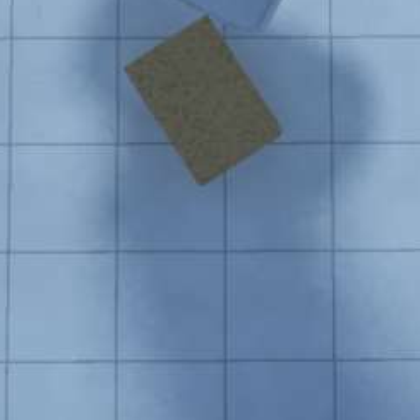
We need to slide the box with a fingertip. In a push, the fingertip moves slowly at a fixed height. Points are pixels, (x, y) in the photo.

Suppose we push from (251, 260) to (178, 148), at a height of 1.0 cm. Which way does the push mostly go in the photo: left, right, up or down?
up

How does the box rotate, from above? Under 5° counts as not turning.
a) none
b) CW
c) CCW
b
